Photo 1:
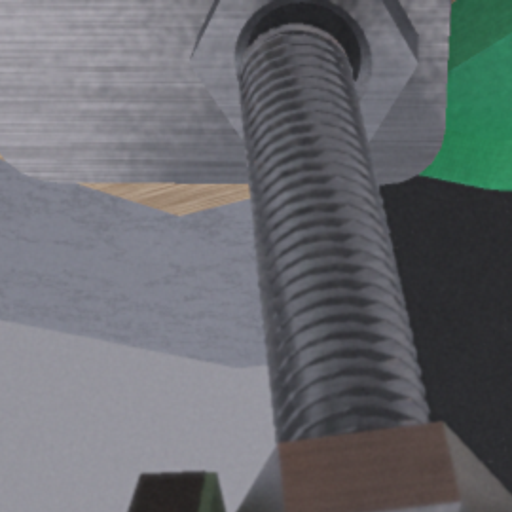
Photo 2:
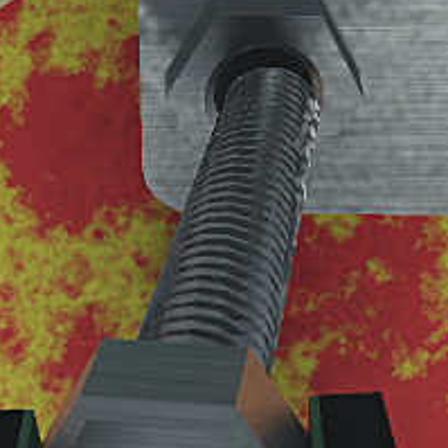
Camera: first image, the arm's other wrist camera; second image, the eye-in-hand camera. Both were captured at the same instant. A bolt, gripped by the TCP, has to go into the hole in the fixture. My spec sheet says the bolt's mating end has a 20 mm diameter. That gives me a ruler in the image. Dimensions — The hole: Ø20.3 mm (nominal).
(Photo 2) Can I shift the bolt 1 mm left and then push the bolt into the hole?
No. Swing the bolt's rear end 8° right and 6° away from the camera, pivoting on its tip. Then make that move, and slide it straight in.
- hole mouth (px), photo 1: (303, 63)
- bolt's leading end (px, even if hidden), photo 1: (294, 74)
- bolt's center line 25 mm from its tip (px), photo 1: (307, 154)
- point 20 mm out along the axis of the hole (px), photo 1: (294, 116)
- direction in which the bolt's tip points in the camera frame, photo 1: [-0.11, -0.72, 0.68]
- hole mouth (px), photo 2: (264, 99)
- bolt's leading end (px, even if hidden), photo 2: (270, 112)
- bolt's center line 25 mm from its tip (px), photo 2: (255, 169)
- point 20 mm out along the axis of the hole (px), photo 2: (267, 151)
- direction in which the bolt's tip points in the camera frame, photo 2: [0.20, -0.61, 0.77]
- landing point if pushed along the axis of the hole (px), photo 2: (269, 100)
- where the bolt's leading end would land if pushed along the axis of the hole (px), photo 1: (296, 62)
